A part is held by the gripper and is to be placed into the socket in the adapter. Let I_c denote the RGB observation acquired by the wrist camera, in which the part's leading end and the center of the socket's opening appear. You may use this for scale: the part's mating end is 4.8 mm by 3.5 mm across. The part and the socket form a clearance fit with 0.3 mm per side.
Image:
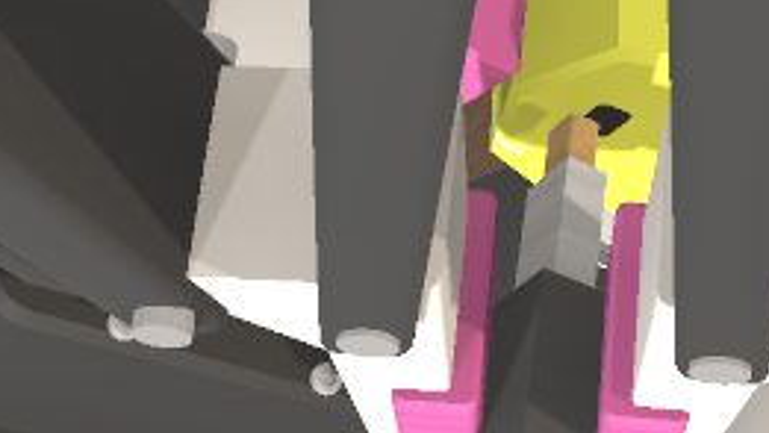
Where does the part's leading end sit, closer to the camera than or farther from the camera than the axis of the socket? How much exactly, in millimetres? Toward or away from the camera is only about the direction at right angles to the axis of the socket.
closer, 2.3 mm

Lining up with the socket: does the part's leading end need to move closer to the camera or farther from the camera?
farther

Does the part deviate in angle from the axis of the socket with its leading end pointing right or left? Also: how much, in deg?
right, 5 degrees

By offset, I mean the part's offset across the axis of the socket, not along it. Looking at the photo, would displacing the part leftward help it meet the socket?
No

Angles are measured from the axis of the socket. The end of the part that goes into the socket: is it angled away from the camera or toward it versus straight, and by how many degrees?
Away from the camera, 3°

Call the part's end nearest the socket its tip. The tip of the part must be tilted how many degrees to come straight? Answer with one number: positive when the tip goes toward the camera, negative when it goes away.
+3°

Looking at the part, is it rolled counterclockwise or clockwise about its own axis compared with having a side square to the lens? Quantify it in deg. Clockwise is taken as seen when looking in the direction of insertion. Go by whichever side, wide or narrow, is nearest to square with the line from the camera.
clockwise, 28 degrees

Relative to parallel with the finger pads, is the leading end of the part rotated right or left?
right

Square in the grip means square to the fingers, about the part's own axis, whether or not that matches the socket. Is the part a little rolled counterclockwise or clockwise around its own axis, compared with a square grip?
clockwise
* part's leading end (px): (574,128)
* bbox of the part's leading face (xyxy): [546, 110, 602, 145]
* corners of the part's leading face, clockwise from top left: (546,132), (571,110), (602,123), (576,145)
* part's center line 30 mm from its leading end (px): (540,394)
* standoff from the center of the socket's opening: 2.5 mm
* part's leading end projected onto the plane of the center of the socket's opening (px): (574,107)
